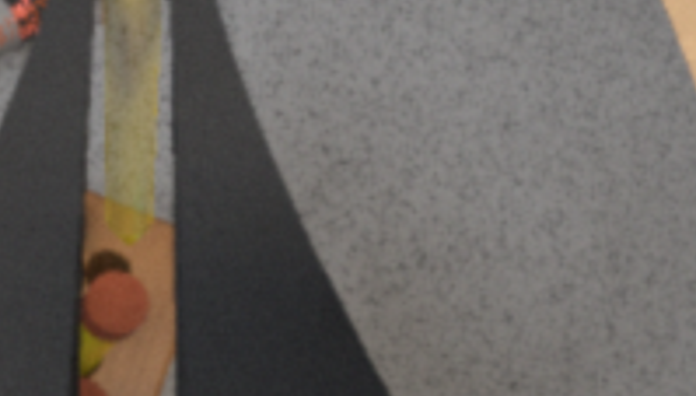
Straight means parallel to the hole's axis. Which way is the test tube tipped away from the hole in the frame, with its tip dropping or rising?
dropping
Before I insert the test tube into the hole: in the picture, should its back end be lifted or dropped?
Dropped
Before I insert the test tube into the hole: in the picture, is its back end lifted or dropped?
Lifted
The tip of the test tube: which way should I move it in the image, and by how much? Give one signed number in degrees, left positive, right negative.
10°
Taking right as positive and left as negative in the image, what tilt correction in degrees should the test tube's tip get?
-10°
